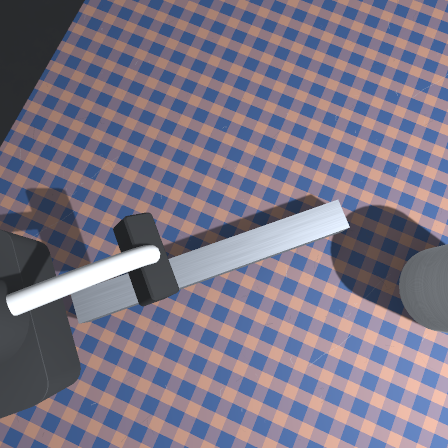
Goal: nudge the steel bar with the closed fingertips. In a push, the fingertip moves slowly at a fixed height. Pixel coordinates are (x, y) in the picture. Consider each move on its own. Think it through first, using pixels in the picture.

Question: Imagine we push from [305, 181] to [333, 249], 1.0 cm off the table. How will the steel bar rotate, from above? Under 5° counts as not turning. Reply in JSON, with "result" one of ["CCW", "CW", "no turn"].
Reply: Center of mass: [212, 261]
Looking along the push, its line passes 11.5 cm left of the center of mass.
Pushing on the left turns it clockwise.
Answer: {"result": "CW"}

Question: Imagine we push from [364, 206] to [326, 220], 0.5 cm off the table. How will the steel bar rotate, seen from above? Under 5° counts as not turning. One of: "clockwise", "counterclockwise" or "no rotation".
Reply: Center of mass: [212, 261]
The line of the push goes through the center of mass.
That leaves almost no lever to turn it.
Answer: no rotation
